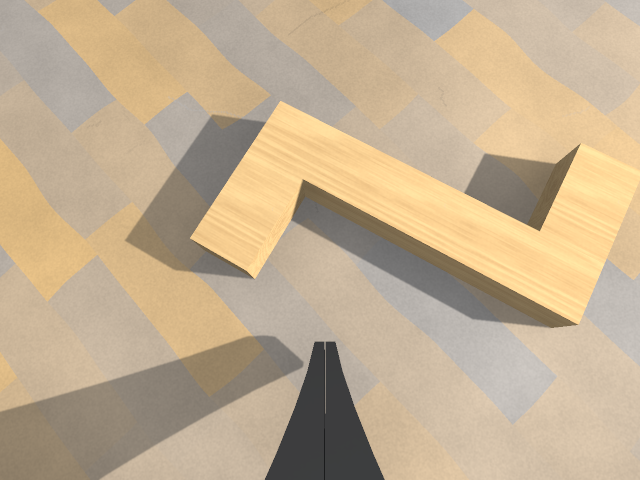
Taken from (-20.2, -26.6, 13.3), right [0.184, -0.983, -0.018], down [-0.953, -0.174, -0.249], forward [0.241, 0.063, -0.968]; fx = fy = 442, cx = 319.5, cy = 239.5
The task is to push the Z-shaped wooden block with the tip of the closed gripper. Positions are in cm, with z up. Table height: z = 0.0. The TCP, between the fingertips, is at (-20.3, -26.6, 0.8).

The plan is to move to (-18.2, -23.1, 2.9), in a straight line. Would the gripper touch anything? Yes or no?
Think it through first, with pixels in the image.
Path of the gripper's tip: (325, 353) to (200, 239)
Height above the table: 0.8 cm to 2.9 cm
Nothing is in the way.
Answer: No

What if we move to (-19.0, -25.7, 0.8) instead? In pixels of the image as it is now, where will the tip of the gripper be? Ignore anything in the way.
(304, 304)

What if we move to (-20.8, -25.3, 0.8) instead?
(278, 364)

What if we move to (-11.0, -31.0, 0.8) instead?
(514, 84)
